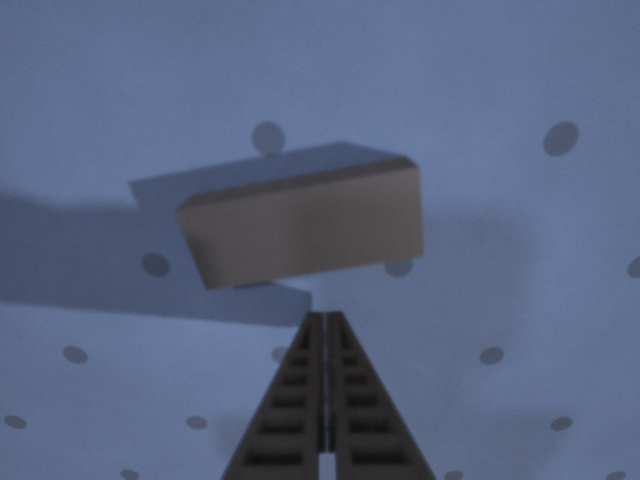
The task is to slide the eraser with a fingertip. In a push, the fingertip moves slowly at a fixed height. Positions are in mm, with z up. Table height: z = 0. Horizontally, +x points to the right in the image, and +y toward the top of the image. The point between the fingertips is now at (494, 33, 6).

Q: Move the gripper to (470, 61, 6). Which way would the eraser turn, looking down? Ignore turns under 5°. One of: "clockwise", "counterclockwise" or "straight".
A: clockwise

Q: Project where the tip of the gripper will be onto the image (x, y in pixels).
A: (222, 235)
